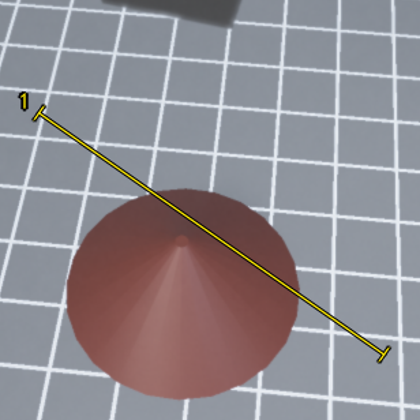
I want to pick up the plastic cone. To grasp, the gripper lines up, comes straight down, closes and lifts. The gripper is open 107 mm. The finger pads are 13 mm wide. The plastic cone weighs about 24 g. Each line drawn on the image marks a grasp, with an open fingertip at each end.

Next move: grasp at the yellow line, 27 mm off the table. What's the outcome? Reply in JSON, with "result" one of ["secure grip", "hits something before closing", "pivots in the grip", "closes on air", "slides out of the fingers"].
{"result": "closes on air"}
